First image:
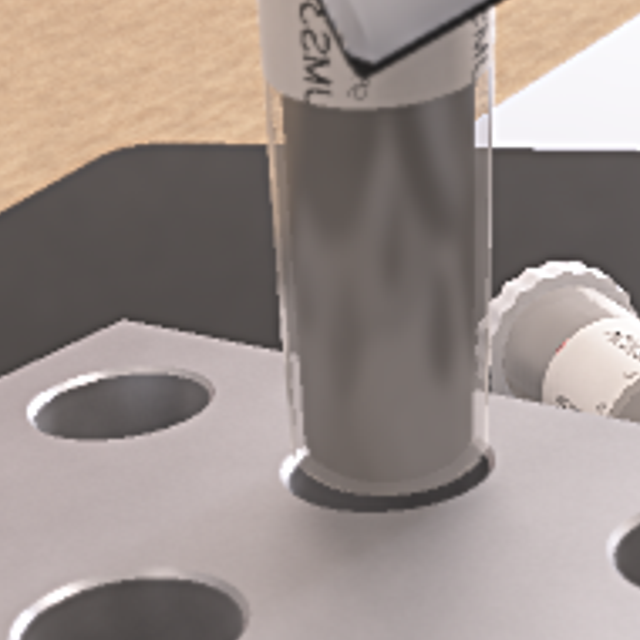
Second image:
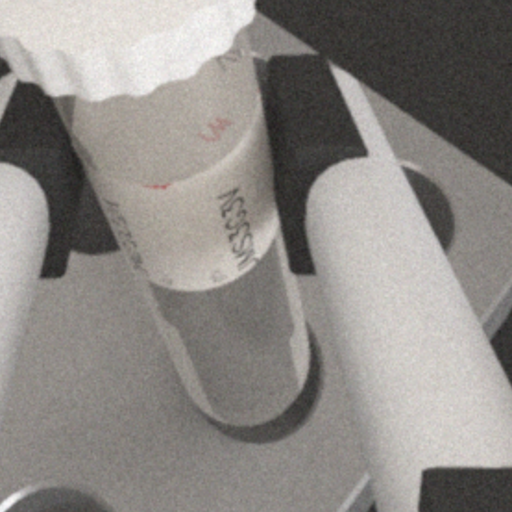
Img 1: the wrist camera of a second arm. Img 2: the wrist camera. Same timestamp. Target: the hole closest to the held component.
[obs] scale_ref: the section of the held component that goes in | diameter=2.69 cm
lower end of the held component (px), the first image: (388, 443)
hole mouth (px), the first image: (387, 465)
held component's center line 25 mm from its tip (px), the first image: (383, 280)
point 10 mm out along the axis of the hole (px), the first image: (382, 398)
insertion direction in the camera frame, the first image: [0.12, 0.85, 0.52]
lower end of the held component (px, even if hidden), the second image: (243, 353)
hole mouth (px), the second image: (253, 362)
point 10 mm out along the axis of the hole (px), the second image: (256, 340)
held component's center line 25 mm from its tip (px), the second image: (224, 294)
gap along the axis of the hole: 0.0042 m
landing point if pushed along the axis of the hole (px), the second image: (242, 362)
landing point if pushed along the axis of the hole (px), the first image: (390, 471)
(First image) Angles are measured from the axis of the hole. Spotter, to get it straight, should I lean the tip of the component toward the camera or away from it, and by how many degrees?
Toward the camera, 10.8°
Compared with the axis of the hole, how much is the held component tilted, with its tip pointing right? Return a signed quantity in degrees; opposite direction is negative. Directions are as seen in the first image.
-1.9
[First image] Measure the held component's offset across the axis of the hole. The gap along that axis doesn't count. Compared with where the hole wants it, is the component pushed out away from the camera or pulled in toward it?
Pulled in
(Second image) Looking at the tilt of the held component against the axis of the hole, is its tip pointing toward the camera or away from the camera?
away
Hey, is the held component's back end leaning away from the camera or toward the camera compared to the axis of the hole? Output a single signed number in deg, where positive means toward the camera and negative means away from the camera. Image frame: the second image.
2.5
